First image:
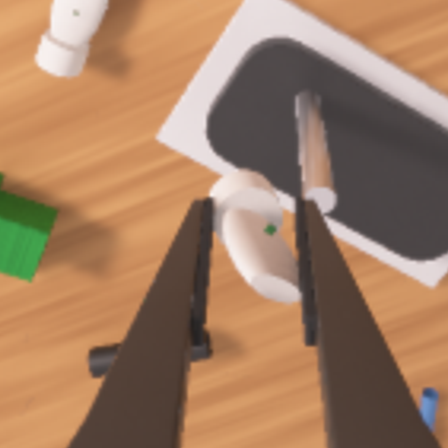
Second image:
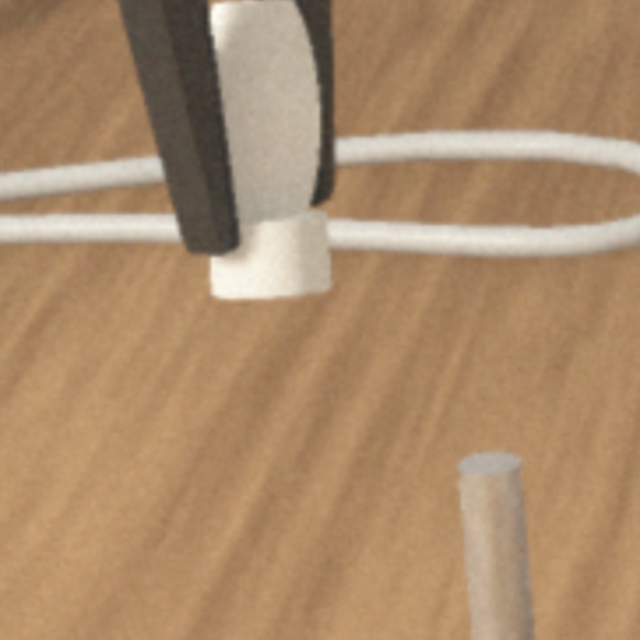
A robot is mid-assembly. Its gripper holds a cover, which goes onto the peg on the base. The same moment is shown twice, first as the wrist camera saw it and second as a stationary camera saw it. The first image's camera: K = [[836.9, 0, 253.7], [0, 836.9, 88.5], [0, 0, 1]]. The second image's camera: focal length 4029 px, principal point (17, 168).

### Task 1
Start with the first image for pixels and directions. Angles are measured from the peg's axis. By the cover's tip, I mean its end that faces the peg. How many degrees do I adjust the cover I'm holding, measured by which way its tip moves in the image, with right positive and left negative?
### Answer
11.2°
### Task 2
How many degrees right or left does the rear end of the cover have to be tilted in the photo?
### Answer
11.2° left.
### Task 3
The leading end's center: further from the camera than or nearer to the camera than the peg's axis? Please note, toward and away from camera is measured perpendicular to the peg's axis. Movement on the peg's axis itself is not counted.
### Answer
nearer
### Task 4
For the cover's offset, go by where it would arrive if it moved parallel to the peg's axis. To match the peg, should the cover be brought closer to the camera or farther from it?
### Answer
Farther
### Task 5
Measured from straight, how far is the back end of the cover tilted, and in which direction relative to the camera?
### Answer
5.2°, toward the camera
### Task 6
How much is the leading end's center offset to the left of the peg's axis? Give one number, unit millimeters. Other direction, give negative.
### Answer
16
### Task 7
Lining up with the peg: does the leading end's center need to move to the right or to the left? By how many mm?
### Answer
right, 16 mm
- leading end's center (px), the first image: (241, 200)
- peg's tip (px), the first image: (320, 200)
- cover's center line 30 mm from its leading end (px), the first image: (273, 283)
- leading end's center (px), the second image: (272, 292)
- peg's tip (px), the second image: (489, 463)
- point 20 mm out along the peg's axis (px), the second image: (475, 292)
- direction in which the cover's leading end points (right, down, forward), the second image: [0.07, 0.99, 0.07]
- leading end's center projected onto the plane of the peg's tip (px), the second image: (292, 498)
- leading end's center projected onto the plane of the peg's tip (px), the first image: (243, 141)
